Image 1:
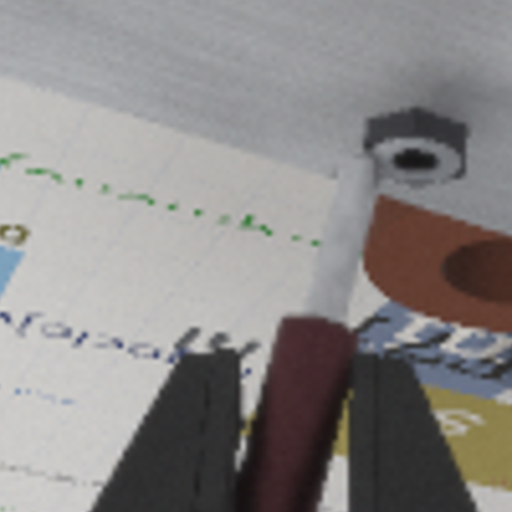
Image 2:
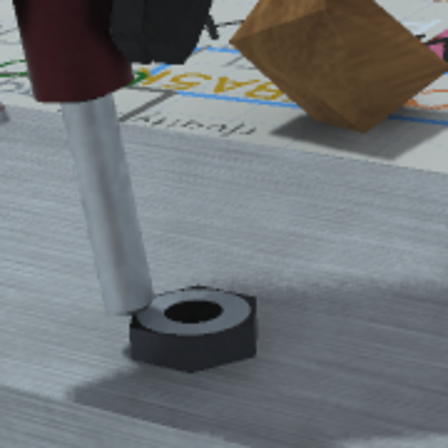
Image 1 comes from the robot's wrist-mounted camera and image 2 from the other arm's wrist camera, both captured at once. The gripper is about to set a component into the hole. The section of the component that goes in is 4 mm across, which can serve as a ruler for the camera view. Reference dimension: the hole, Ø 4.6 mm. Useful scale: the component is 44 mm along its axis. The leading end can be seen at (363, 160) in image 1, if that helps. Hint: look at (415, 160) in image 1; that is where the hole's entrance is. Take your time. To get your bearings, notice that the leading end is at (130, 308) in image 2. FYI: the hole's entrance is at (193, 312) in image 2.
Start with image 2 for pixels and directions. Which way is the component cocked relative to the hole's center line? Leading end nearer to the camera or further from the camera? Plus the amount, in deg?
1° nearer
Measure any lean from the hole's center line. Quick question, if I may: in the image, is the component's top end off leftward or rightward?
It is off 8° leftward.
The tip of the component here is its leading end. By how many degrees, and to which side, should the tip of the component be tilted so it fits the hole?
8° to the left
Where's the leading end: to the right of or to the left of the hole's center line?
Left
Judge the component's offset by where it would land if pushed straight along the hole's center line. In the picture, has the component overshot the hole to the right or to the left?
It has overshot to the left.
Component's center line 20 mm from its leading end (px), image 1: (314, 352)
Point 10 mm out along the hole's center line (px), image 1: (407, 256)
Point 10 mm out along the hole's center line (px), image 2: (187, 189)
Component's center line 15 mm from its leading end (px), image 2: (92, 125)
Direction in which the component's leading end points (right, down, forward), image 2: [0.17, 0.94, 0.31]
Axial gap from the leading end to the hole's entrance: 0.3 mm
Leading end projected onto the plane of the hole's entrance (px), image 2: (131, 313)
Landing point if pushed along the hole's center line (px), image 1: (364, 157)
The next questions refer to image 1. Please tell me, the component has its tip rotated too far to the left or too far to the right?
Too far to the right.
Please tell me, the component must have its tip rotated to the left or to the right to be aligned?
To the left.
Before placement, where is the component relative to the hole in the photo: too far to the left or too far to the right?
It's too far to the left.
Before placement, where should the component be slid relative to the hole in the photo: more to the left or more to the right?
It should be slid more to the right.
